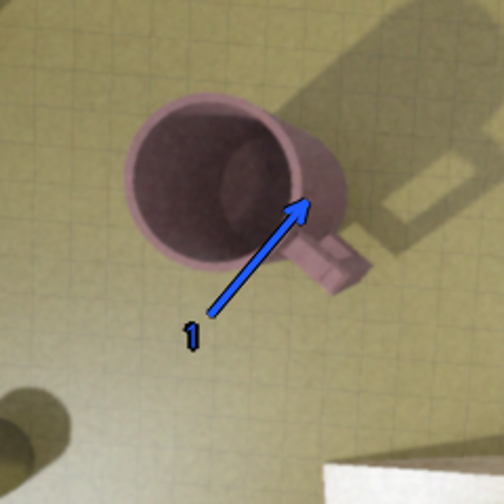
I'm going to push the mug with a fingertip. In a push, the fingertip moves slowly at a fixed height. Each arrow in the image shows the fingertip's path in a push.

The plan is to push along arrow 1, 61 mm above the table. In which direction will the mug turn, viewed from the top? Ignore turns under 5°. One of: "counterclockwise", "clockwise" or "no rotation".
counterclockwise
